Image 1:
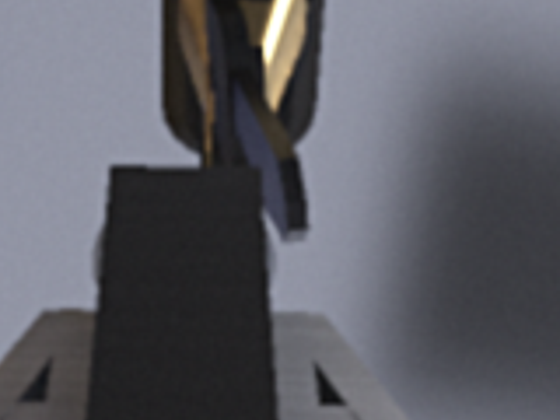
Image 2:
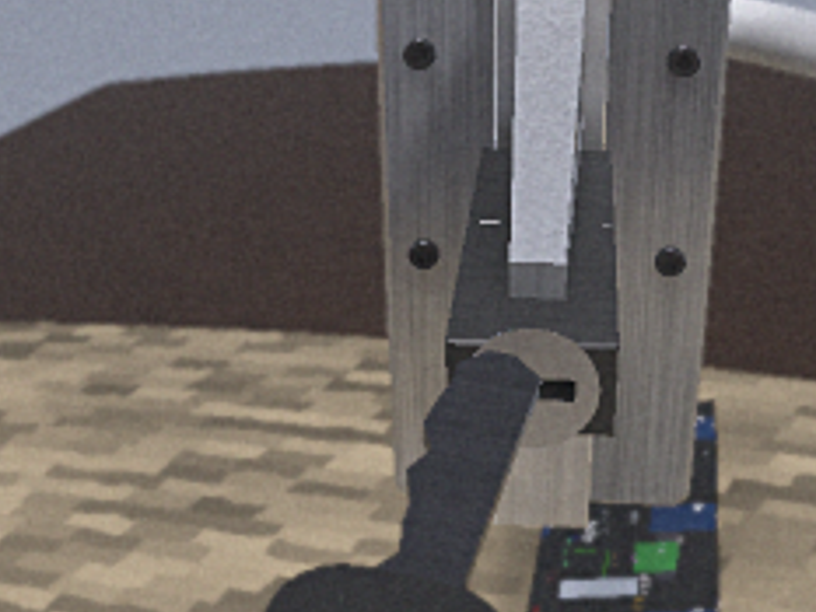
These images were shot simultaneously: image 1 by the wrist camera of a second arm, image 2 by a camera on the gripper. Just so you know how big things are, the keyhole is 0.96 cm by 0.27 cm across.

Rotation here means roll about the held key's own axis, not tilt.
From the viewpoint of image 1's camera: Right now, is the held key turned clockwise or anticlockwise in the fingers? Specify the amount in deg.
4.7° anticlockwise
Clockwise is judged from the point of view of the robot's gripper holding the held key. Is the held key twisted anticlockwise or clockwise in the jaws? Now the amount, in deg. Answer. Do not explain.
4.7° clockwise
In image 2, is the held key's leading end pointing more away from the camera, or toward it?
Away
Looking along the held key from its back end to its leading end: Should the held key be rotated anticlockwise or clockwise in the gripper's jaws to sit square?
Anticlockwise
